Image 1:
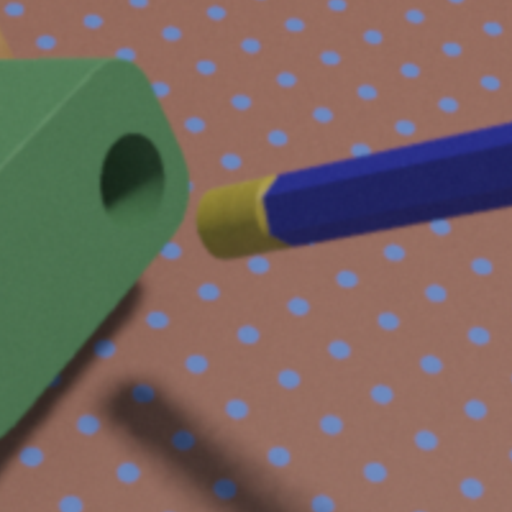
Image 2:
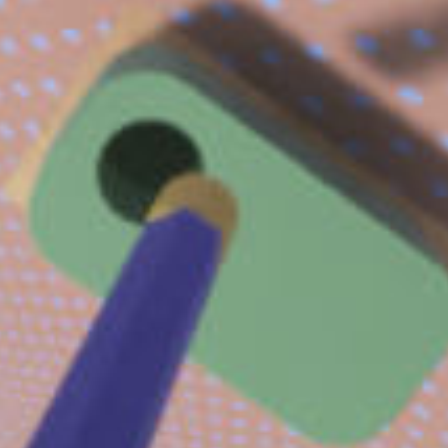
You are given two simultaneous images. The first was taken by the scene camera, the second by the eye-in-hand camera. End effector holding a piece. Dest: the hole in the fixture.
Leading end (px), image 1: (216, 225)
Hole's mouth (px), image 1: (132, 181)
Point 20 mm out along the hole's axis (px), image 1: (232, 185)
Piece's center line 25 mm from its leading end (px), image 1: (345, 198)
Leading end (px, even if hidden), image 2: (199, 211)
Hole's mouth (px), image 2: (150, 173)
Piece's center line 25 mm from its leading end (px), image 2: (167, 281)
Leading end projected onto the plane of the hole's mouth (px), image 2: (196, 181)
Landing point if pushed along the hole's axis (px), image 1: (118, 219)
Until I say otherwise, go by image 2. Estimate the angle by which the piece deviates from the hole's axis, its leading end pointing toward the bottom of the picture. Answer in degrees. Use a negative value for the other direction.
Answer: -7
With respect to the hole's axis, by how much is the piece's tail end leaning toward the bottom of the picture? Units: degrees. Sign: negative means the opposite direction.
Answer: 7
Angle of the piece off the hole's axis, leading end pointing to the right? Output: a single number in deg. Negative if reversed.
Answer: 10
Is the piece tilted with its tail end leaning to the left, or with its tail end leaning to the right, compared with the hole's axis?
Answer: Left
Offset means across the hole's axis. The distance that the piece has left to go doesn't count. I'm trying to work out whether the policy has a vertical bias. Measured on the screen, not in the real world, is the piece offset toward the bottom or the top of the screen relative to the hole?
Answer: Bottom
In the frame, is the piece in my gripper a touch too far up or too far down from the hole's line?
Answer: down
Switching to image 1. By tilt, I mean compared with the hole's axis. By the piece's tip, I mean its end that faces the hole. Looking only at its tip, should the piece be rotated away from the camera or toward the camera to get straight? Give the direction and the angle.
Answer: Toward the camera, 4°
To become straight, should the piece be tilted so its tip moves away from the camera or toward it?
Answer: It should be tilted so its tip moves toward the camera.
